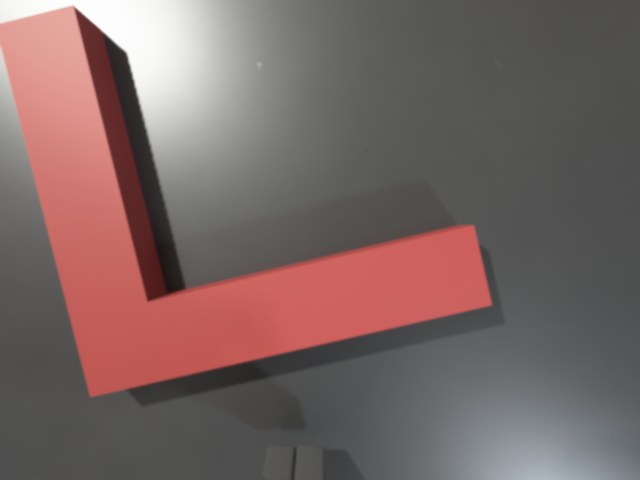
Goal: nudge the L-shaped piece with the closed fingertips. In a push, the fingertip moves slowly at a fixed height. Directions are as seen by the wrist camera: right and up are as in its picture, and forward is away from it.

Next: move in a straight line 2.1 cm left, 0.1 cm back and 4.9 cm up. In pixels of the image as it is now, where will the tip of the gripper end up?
(228, 302)

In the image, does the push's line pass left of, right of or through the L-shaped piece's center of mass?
Through it

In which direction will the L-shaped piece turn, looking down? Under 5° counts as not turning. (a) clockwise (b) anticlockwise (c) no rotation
c
